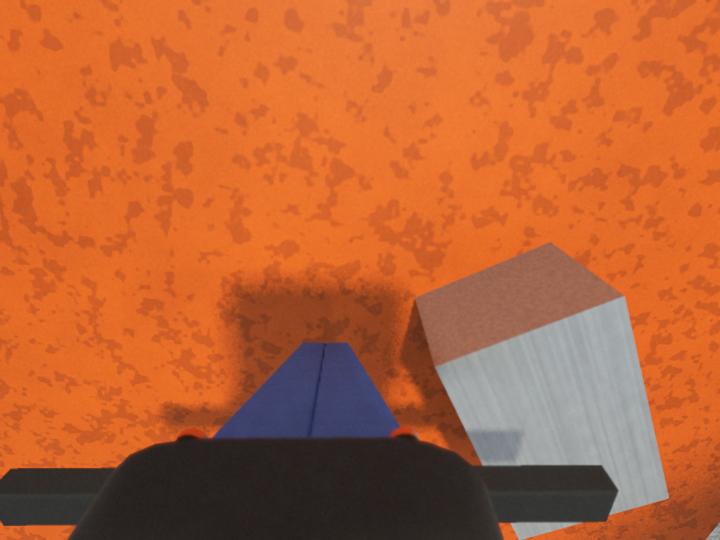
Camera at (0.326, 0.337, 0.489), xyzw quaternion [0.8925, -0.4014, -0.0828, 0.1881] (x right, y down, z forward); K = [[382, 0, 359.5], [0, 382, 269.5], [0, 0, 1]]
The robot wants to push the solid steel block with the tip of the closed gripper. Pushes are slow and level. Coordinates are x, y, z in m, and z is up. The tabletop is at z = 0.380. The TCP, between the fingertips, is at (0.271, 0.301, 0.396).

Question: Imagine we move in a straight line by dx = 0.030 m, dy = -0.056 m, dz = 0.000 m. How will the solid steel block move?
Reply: It slides, and turns clockwise by about 25° (seen from above).

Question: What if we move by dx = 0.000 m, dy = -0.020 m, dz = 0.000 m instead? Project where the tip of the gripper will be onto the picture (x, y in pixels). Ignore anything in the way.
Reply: (375, 382)

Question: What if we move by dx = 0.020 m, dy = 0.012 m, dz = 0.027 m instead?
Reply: (333, 332)
